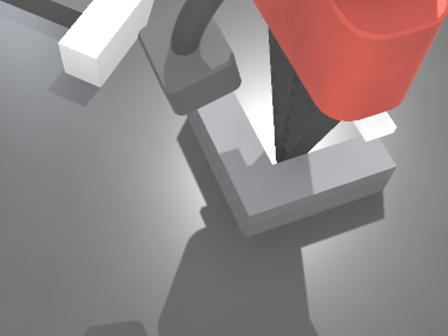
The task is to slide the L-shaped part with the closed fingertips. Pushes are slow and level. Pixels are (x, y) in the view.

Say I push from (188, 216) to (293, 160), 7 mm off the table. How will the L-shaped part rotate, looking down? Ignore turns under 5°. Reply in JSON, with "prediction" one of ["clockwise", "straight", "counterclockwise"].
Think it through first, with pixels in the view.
In the view, it goes mostly right.
The center of mass is at (273, 165). Projected to the push's height, it's at (271, 172).
The push's line passes through the center of mass.
Pushing right, through the center of mass, slides it with almost no turn.
Answer: {"prediction": "straight"}
